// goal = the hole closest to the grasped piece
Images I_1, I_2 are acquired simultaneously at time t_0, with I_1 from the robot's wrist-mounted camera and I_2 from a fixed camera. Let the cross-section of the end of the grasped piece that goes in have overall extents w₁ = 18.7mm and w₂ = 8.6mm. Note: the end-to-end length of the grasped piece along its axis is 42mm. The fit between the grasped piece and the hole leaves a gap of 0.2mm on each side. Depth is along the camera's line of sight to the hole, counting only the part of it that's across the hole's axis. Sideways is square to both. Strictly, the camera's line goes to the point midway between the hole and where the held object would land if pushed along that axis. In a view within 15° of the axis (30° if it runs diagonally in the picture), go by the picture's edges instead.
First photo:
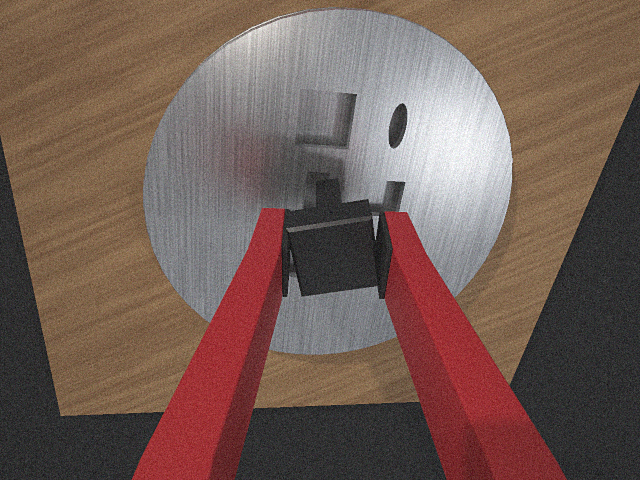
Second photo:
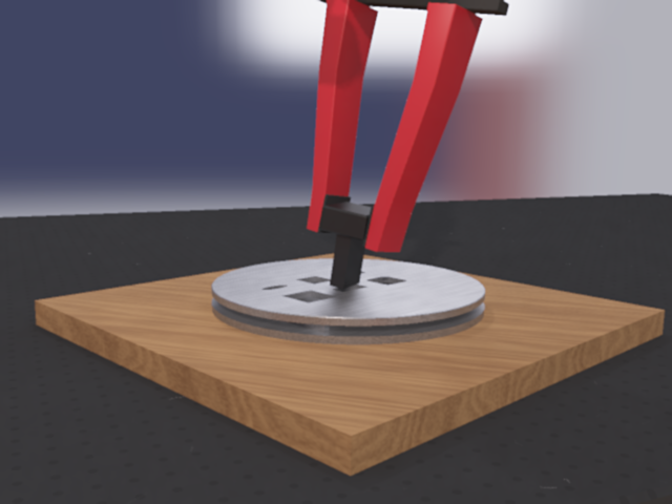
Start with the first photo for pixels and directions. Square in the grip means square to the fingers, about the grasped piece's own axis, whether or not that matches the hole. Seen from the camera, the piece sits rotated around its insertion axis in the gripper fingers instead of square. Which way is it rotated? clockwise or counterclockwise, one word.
counterclockwise
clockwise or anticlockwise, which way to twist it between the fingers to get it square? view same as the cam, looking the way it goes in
clockwise
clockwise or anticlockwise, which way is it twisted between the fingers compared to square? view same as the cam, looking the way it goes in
anticlockwise
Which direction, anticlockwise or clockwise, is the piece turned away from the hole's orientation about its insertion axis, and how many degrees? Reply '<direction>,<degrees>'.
anticlockwise,16
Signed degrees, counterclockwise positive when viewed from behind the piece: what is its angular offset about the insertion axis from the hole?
+16
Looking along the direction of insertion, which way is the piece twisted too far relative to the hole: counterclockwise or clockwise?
counterclockwise
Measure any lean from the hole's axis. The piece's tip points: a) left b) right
b
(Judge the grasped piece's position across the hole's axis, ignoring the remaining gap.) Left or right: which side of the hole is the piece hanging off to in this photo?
right
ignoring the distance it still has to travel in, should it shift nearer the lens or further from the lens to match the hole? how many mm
nearer the lens, 4.4 mm
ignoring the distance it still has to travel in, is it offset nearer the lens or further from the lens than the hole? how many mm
further from the lens, 4.4 mm
